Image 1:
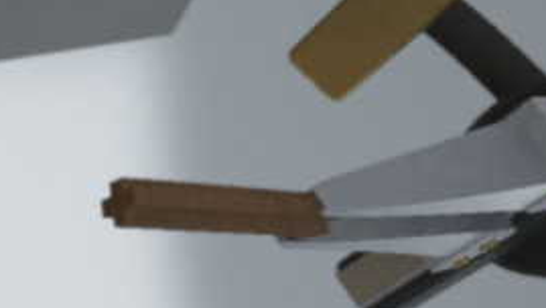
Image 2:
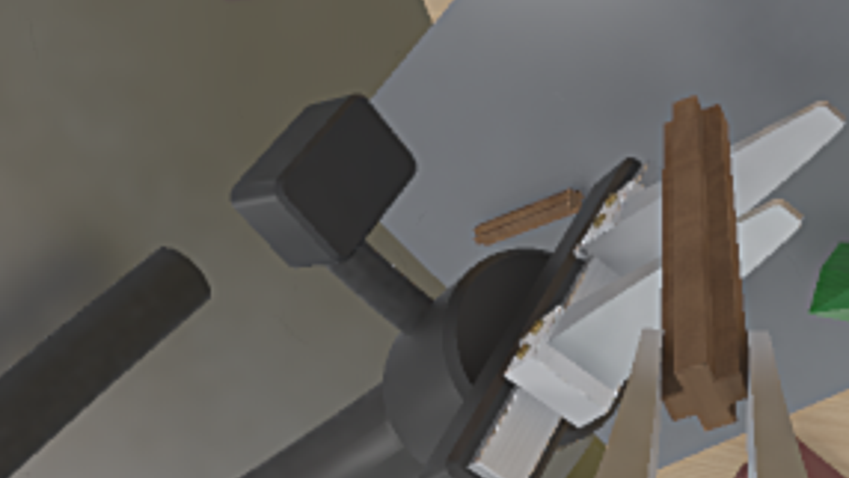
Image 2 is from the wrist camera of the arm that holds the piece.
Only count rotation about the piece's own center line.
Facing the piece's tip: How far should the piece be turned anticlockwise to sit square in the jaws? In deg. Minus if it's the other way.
23

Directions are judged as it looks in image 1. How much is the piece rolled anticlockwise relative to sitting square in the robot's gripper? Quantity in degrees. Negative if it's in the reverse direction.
-23
